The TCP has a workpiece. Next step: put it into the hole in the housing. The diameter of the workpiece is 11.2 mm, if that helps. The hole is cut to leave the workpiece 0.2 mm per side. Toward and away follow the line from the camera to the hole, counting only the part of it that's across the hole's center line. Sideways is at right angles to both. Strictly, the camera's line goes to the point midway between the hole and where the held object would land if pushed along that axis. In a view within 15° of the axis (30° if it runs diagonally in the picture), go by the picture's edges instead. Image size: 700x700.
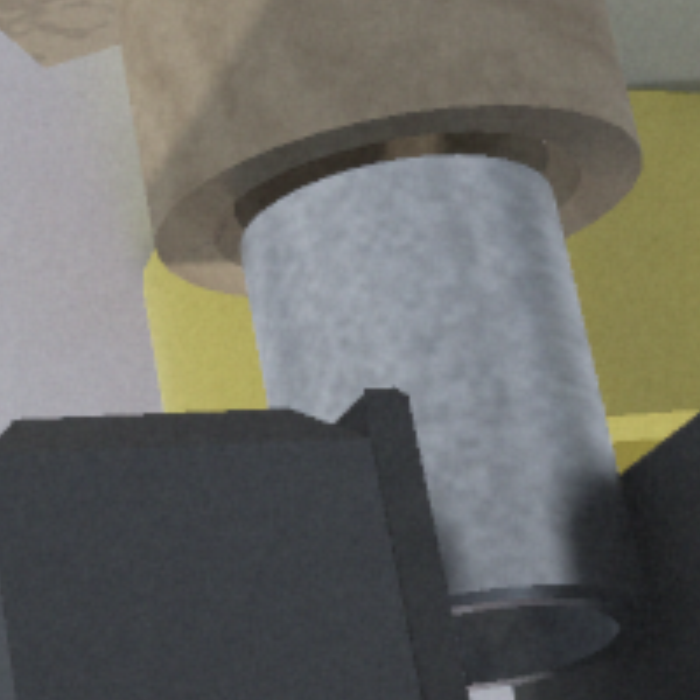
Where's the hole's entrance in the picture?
(394,209)
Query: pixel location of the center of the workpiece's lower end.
(394,225)
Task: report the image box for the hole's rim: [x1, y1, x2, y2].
[238, 143, 552, 268]
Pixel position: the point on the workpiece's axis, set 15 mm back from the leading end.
(474,610)
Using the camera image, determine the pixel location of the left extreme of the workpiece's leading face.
(241,255)
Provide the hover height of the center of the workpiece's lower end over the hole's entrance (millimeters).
2 mm
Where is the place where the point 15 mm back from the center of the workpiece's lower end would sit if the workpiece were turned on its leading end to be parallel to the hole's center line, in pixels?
(475,615)
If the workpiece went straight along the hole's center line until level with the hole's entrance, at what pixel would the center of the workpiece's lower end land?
(384,173)
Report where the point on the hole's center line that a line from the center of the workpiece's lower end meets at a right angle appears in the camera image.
(404,259)
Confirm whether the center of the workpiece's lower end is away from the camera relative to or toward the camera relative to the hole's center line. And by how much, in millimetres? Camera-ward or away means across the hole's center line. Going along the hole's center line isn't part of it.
toward, 4 mm
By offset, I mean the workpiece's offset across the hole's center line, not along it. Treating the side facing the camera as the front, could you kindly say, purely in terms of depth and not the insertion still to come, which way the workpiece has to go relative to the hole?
Toward the back
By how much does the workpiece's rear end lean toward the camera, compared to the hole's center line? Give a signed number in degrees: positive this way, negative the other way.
3
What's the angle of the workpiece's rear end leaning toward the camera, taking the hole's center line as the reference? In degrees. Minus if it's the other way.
3
